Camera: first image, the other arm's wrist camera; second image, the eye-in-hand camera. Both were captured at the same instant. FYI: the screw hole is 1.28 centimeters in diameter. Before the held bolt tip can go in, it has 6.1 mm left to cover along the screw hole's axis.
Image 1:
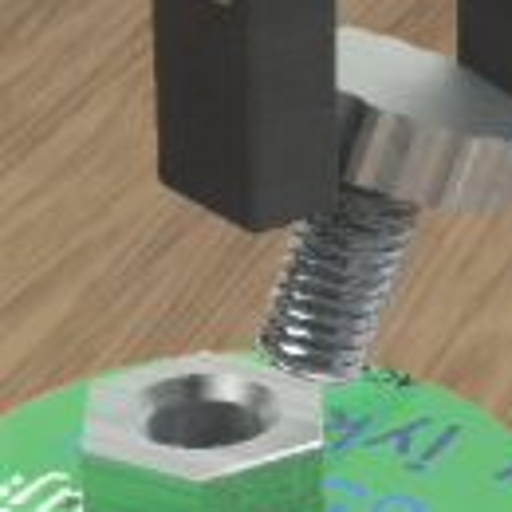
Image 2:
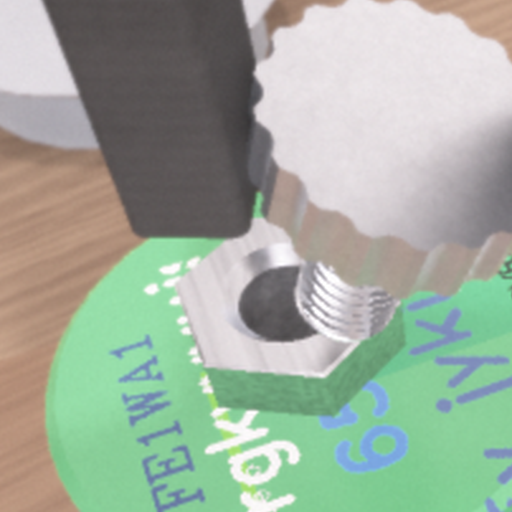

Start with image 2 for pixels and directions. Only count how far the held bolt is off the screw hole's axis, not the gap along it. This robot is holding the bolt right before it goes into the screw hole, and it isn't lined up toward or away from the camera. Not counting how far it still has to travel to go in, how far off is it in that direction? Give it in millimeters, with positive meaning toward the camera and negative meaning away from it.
+8.7 mm
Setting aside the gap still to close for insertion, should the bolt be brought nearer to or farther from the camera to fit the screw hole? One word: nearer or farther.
farther
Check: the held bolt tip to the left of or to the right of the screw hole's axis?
right
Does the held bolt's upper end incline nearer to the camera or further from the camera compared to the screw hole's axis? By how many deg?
nearer, 13°
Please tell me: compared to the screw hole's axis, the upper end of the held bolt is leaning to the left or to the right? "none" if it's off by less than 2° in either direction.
right
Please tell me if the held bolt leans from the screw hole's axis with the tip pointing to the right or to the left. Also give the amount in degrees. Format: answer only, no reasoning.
left, 16°
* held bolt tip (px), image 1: (304, 360)
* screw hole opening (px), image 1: (202, 410)
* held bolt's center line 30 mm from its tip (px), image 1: (400, 102)
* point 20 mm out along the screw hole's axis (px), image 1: (197, 239)
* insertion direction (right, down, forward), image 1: [0.01, 0.91, 0.42]
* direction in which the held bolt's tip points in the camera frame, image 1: [-0.33, 0.89, 0.32]
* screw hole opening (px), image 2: (286, 290)
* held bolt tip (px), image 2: (343, 300)
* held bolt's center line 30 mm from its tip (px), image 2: (407, 135)
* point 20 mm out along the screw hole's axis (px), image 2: (257, 168)
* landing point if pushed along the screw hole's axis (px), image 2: (349, 333)
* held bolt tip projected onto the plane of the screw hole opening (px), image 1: (305, 410)
